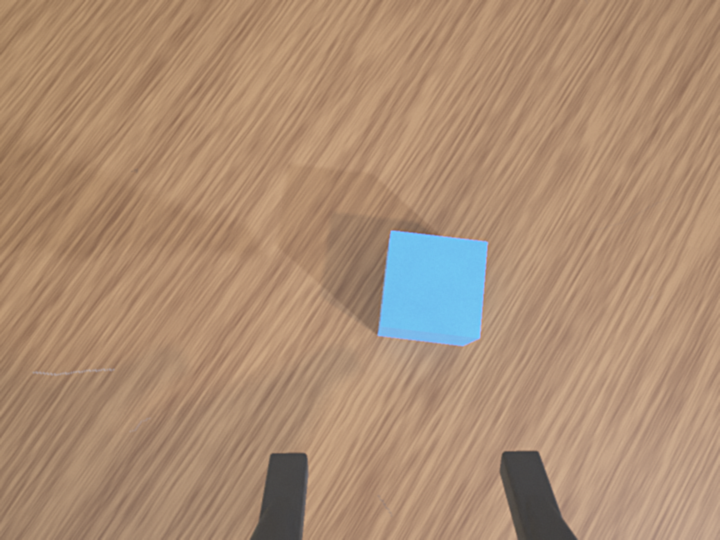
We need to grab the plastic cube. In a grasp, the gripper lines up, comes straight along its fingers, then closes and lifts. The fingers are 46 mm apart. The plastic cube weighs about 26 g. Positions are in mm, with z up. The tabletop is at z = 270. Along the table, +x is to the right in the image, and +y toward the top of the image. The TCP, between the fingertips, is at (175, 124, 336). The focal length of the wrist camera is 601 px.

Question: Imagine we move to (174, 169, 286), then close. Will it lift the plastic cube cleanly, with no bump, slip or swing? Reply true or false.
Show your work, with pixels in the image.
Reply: Open fingertips: (320, 305) and (457, 304)
Their height above the table: 16 mm
Way in: a finger hits the plastic cube at (479, 337).
Answer: false

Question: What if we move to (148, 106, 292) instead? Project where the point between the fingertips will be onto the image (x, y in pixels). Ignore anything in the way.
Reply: (307, 506)

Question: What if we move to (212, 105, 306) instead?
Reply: (530, 522)
